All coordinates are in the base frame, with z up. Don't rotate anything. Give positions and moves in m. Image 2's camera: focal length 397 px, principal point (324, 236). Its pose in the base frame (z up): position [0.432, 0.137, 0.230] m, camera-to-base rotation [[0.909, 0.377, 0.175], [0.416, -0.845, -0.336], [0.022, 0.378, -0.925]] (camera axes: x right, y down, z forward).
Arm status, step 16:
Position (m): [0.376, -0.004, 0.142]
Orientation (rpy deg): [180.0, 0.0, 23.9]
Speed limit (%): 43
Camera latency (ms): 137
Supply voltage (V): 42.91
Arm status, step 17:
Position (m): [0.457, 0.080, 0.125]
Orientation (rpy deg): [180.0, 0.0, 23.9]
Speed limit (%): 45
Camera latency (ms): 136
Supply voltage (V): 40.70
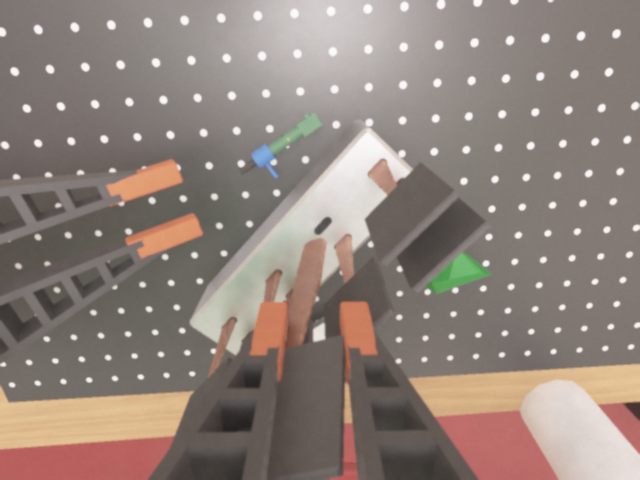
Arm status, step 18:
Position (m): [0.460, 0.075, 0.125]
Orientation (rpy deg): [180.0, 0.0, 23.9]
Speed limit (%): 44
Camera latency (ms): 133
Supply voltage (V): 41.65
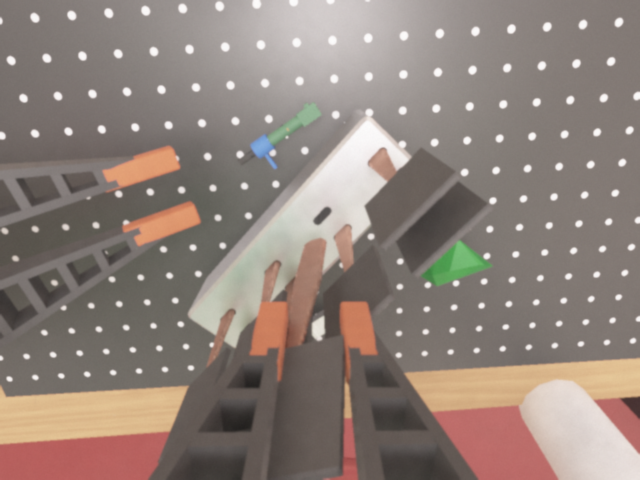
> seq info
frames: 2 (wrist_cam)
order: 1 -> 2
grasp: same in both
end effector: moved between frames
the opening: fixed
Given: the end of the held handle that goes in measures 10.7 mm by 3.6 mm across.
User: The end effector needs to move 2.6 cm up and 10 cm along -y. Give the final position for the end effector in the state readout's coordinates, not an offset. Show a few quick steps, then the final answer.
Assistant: Now at [0.460, 0.075, 0.125]
Move by [0.000, -0.100, 0.026]
x: 0.460 + 0.000 = 0.460
y: 0.075 - 0.100 = -0.025
z: 0.125 + 0.026 = 0.151
Answer: [0.460, -0.025, 0.151]
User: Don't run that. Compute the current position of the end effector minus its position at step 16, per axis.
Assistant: [0.084, 0.079, -0.017]
